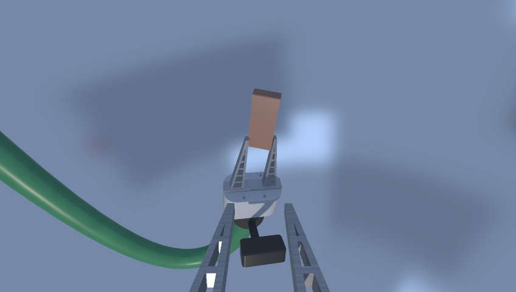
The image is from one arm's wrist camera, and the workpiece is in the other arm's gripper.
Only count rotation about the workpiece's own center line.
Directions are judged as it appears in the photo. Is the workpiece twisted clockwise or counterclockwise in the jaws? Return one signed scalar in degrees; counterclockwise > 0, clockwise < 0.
-19
